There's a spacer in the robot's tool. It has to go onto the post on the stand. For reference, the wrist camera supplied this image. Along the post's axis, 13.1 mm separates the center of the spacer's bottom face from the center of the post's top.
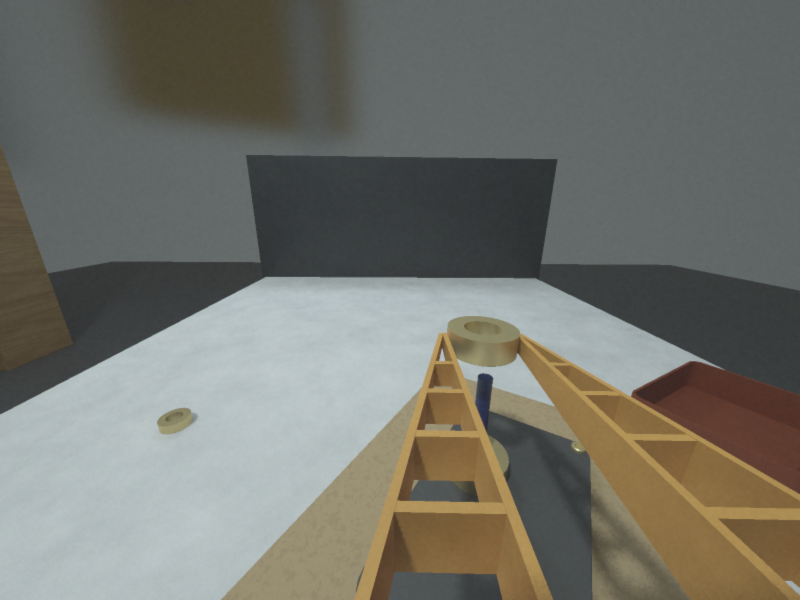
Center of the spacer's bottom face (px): (480, 349)
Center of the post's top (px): (485, 377)
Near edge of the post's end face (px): (485, 381)
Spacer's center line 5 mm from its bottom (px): (481, 338)
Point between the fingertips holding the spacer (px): (479, 339)
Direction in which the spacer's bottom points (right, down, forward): [-0.02, 0.96, 0.29]
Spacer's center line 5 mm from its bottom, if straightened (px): (481, 338)
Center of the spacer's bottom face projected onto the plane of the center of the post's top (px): (477, 377)
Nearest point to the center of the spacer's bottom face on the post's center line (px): (488, 349)
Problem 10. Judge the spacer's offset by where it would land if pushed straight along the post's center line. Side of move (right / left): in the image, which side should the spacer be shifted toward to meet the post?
Right
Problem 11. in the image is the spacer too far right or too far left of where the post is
too far left
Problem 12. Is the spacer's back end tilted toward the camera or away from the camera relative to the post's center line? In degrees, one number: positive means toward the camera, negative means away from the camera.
-1
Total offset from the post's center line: 3.5 mm
